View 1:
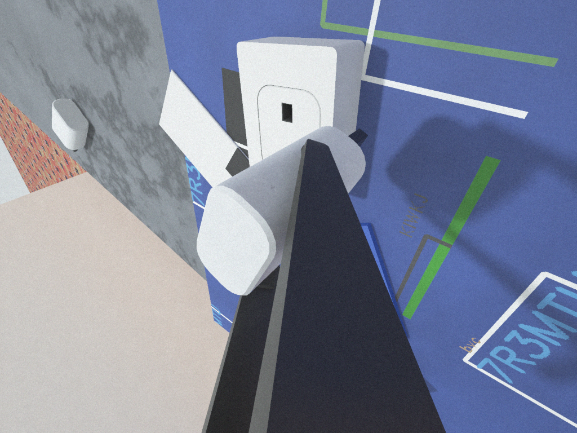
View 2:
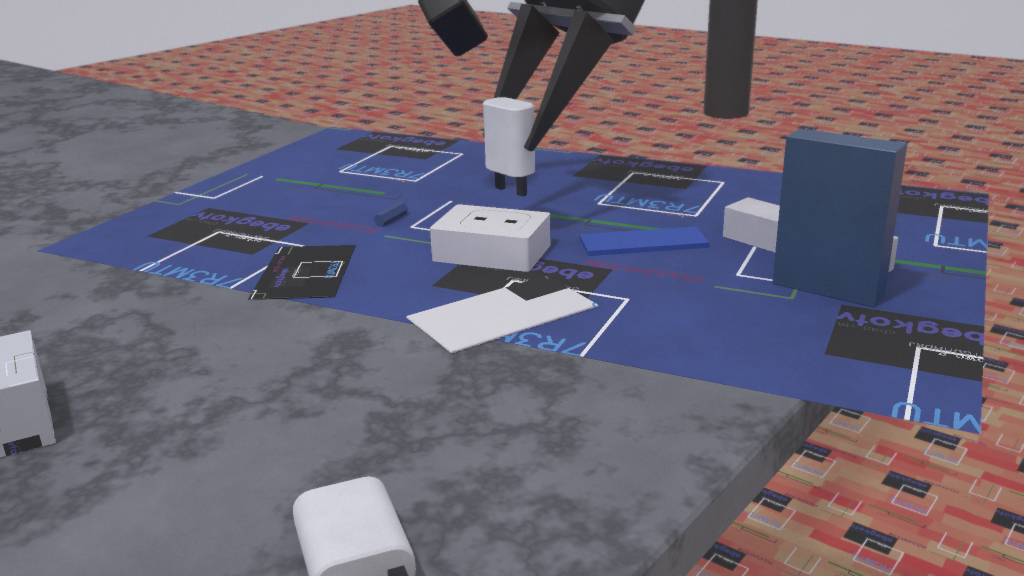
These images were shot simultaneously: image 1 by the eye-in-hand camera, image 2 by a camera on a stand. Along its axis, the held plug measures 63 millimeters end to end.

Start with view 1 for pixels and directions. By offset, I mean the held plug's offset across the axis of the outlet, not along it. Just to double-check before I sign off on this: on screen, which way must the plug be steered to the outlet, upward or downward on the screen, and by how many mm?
Upward, 21 mm
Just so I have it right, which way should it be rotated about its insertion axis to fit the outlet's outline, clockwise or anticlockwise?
Anticlockwise
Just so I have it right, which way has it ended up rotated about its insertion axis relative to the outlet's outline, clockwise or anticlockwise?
Clockwise
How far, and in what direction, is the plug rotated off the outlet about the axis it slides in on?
27.6 degrees clockwise
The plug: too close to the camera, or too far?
Too close
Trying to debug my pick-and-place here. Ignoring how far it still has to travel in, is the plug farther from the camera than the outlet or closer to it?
Closer
